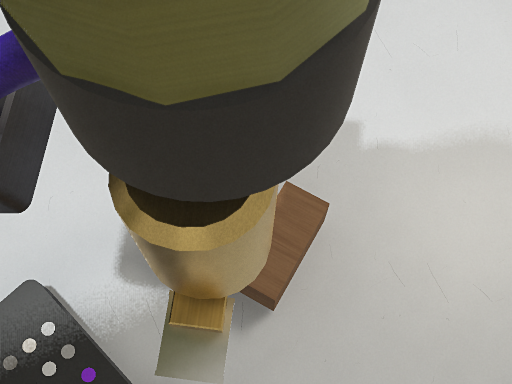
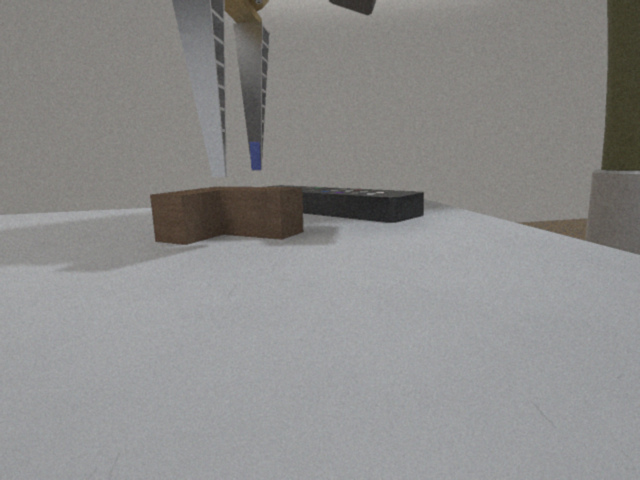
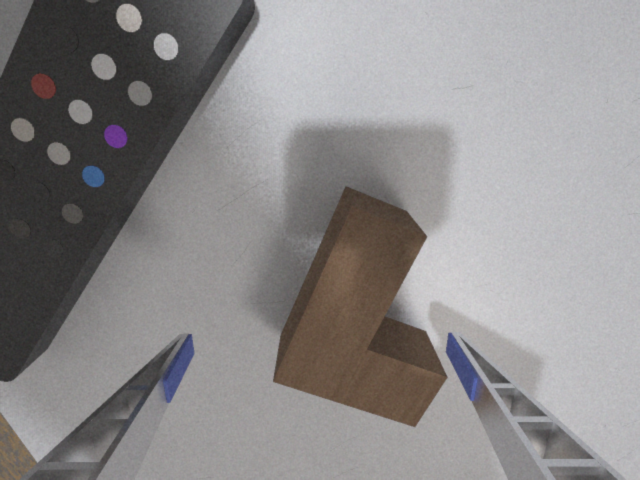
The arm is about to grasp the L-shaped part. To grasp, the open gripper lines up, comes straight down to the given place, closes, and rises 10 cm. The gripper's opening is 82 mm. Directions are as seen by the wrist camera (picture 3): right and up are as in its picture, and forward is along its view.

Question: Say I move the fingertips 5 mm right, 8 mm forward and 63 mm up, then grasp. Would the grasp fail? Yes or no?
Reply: Yes
